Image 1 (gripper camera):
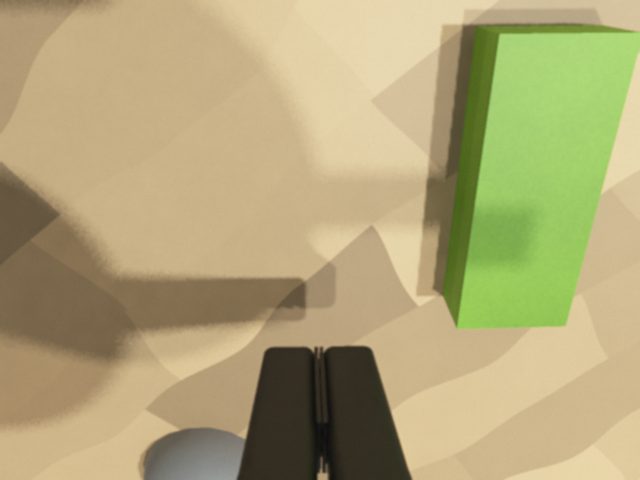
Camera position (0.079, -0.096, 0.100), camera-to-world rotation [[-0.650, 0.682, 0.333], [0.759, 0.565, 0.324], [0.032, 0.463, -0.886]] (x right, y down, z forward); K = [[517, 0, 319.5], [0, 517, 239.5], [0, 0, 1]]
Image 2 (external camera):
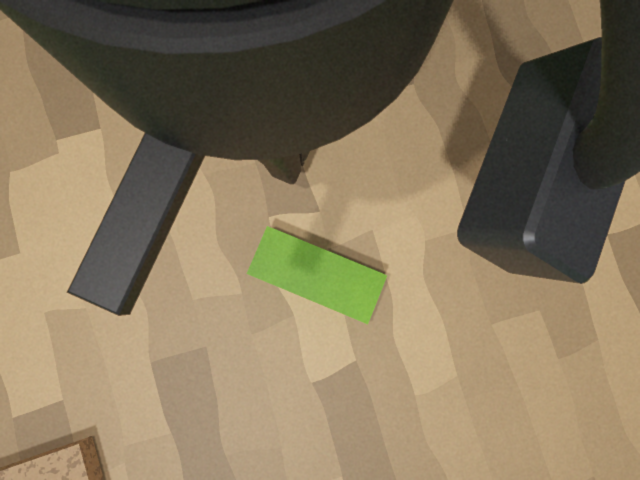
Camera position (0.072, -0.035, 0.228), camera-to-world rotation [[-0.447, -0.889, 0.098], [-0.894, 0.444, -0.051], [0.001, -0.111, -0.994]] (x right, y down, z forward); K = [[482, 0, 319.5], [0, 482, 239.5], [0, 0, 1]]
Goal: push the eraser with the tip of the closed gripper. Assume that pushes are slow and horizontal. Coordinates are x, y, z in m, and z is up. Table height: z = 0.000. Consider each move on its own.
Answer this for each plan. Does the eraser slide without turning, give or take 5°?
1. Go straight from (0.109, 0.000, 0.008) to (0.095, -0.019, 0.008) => Yes.
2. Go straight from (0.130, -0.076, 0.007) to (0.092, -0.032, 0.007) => No.
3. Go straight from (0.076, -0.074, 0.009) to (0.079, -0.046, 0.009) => No.
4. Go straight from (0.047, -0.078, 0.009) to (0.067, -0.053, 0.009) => Yes.
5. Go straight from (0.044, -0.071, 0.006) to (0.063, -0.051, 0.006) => Yes.
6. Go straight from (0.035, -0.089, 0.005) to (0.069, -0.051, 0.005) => Yes.
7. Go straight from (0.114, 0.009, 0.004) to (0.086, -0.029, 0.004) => Yes.
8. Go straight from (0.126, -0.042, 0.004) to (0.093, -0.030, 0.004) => No.
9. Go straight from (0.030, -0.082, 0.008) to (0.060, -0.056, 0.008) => Yes.
